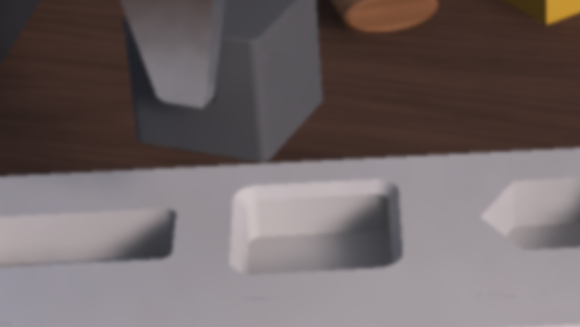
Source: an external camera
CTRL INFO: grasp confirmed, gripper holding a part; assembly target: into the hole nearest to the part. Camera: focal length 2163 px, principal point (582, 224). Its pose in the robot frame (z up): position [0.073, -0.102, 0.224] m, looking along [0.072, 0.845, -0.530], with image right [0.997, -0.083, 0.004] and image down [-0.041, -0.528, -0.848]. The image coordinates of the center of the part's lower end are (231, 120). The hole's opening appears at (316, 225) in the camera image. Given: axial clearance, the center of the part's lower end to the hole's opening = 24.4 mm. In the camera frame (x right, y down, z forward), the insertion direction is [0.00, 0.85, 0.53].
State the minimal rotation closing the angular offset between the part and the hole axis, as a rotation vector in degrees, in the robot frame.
[1, 0, 0]
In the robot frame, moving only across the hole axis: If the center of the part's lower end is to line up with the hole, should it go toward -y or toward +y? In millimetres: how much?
+y, 2.9 mm
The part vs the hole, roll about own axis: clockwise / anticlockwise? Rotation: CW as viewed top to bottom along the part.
Clockwise
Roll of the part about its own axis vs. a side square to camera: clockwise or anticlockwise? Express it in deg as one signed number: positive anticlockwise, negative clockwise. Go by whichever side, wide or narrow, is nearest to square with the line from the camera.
-28
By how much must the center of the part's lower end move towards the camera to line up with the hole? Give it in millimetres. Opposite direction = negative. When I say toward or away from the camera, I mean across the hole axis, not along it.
-1.9
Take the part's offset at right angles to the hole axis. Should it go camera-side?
No.
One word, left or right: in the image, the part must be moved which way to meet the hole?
right
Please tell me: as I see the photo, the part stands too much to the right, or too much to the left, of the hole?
Too much to the left
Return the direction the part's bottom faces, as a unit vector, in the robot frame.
[0.00, -0.01, -1.00]
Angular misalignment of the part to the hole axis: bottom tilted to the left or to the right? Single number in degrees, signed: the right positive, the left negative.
0
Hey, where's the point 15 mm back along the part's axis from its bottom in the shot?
(224, 44)
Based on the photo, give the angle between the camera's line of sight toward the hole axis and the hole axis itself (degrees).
58°
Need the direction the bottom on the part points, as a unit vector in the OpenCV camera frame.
[0.00, 0.86, 0.52]
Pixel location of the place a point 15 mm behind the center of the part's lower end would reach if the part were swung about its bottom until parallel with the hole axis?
(224, 44)
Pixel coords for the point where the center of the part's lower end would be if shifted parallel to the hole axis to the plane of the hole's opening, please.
(242, 236)
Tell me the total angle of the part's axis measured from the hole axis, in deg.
1°
